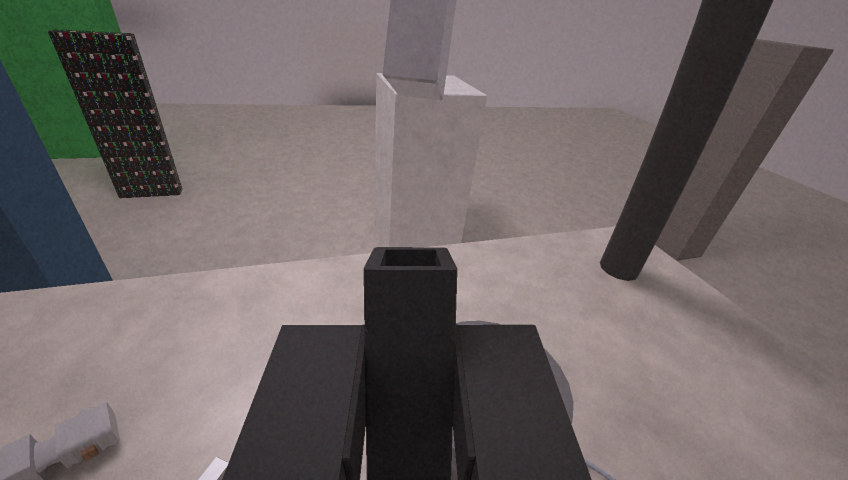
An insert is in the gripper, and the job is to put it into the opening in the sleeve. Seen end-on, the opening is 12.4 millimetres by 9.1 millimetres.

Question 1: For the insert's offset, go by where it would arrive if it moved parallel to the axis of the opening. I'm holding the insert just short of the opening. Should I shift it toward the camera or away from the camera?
I should shift it toward the camera.
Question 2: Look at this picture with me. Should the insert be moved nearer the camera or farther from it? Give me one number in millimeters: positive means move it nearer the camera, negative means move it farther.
+5.5 mm
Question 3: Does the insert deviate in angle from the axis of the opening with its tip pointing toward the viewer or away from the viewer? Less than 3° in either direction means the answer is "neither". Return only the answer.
neither
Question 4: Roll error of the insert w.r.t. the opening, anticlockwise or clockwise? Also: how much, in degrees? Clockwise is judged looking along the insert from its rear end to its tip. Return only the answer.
clockwise, 9°
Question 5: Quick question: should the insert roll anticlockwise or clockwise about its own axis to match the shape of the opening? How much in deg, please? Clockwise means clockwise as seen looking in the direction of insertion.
anticlockwise, 9°
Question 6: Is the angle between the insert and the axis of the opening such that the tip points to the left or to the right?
left
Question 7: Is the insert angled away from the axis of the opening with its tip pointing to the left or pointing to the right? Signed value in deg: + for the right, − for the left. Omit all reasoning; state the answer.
-7
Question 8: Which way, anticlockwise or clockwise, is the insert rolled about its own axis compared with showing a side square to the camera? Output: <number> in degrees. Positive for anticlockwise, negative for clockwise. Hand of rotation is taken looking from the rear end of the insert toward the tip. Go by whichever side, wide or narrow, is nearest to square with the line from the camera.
-10
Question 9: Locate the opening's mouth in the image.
(410, 257)
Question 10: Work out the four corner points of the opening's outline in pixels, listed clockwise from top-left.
(385, 249), (435, 249), (441, 266), (379, 265)
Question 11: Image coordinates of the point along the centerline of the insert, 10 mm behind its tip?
(423, 25)
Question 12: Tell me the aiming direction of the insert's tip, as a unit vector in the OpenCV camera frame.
[-0.13, 0.98, 0.16]
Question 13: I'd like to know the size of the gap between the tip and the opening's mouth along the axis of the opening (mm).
27.2 mm
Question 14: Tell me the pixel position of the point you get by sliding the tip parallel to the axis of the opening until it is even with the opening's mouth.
(413, 250)
